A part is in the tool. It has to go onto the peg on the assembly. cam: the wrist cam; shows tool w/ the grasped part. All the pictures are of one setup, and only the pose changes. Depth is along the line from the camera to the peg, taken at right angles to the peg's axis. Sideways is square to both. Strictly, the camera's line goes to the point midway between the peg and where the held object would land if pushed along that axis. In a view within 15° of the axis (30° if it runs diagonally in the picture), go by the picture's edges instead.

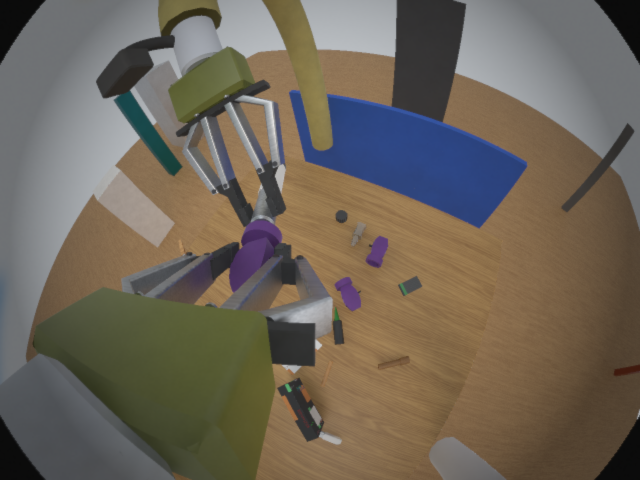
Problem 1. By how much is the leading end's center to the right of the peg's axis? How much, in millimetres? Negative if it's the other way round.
2.6
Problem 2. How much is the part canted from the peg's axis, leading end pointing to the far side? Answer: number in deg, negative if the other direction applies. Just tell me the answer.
2
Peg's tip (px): (262, 226)

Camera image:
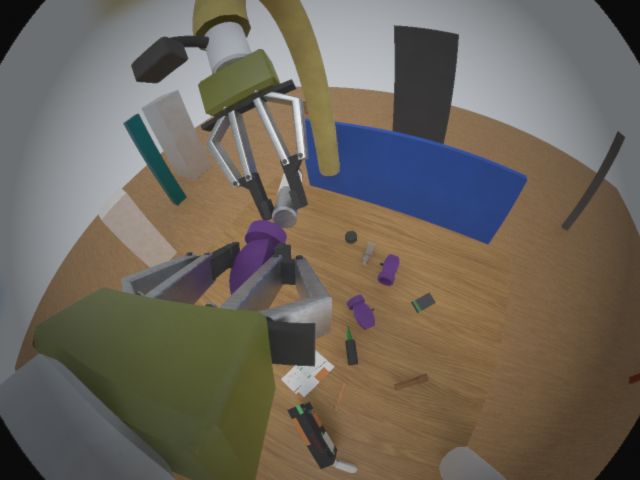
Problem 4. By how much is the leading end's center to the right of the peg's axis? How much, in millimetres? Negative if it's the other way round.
-11.4
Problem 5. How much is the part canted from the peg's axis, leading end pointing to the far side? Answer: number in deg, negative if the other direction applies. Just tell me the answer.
-20
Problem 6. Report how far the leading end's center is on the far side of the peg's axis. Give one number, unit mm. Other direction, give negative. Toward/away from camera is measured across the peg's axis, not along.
9.2
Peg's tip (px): (284, 219)

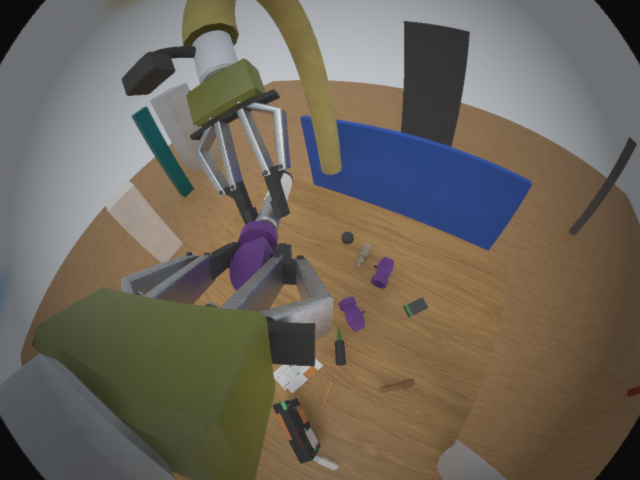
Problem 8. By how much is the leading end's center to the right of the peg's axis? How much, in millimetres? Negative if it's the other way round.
-2.7
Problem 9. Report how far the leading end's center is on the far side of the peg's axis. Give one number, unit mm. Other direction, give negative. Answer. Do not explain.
1.3
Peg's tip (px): (265, 228)

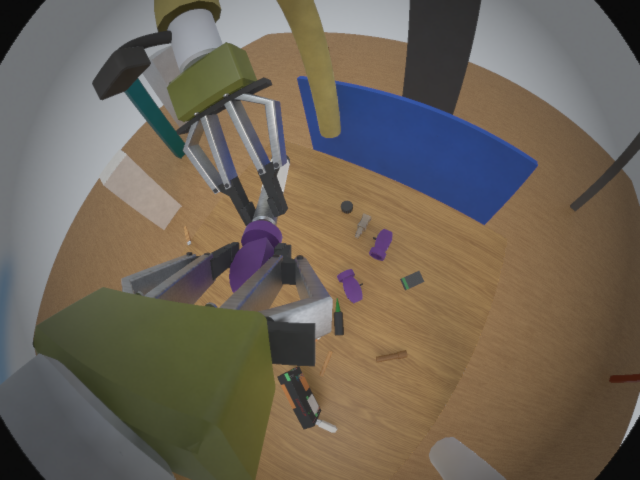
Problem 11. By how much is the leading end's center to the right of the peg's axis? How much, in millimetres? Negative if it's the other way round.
1.4
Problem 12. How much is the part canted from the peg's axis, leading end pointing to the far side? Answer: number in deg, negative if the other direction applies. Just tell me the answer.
7
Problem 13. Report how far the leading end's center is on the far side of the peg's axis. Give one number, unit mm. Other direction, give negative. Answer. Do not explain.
-2.3
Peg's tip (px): (263, 226)

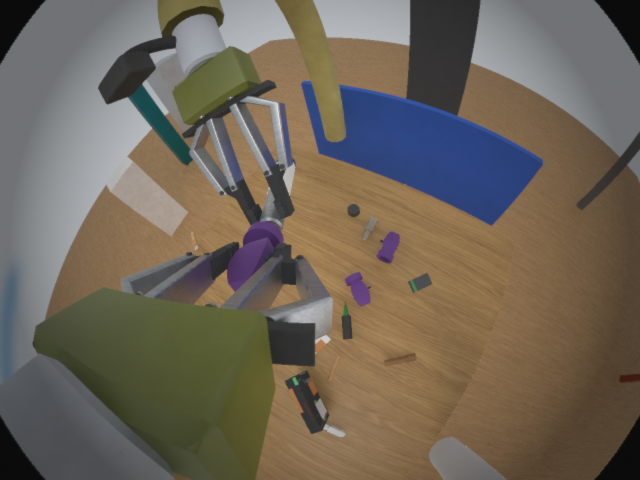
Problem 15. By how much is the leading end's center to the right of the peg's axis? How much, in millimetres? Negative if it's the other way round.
-2.7
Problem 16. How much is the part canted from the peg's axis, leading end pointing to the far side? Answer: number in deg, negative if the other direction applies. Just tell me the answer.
14
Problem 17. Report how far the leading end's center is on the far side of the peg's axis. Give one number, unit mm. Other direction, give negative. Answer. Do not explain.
0.9
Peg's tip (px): (270, 228)

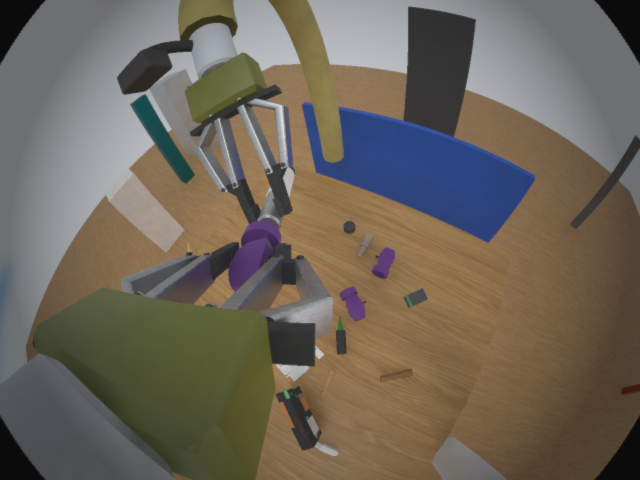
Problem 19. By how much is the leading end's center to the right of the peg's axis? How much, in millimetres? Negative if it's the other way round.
-1.9
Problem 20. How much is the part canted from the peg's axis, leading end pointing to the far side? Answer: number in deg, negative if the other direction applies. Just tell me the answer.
5
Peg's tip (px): (268, 225)

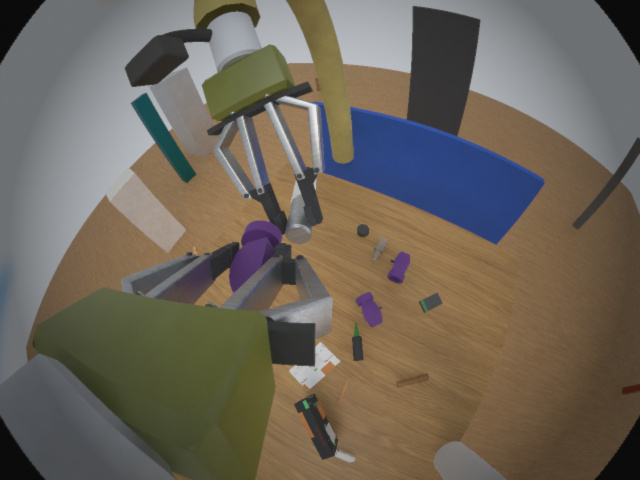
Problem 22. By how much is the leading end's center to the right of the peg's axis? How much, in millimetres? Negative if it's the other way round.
-30.4
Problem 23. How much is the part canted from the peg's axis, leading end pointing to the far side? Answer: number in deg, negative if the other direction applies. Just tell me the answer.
-1
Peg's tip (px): (298, 235)

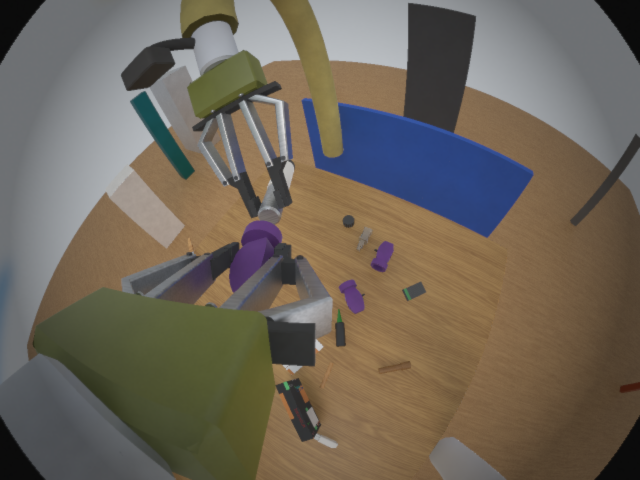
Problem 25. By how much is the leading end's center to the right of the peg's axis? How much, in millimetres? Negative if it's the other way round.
0.0
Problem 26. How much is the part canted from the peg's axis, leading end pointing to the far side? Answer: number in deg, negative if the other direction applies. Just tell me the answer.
0
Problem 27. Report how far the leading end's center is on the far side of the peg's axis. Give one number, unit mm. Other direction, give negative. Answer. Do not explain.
0.0
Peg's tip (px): (268, 217)
